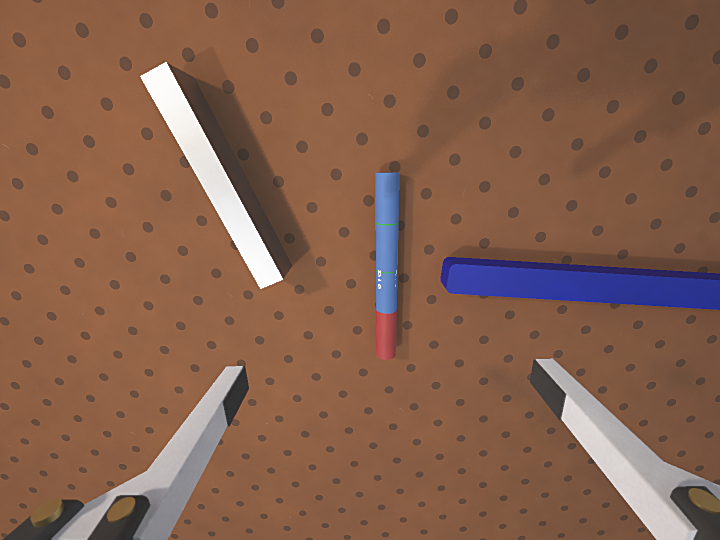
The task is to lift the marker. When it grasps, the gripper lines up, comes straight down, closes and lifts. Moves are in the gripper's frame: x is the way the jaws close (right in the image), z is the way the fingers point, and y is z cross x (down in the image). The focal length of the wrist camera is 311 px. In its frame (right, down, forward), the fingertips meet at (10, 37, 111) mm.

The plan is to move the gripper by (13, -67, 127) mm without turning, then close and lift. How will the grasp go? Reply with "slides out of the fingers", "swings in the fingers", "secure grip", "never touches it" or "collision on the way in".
secure grip

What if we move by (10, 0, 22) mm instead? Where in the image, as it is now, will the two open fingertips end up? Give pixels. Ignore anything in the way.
(289, 345) and (529, 338)
